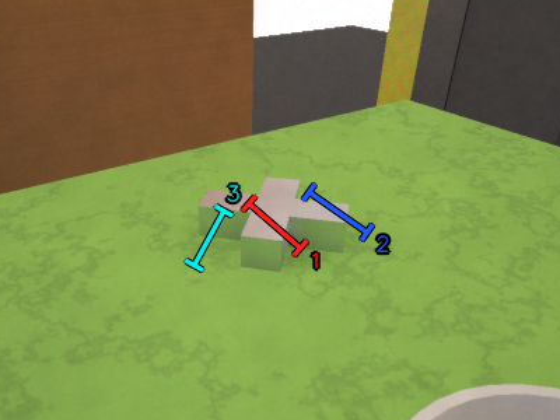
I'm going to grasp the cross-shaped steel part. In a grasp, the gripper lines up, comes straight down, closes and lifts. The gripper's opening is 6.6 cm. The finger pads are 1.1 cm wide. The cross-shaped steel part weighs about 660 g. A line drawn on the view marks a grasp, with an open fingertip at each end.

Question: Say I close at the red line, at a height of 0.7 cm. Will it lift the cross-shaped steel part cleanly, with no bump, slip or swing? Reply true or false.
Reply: true
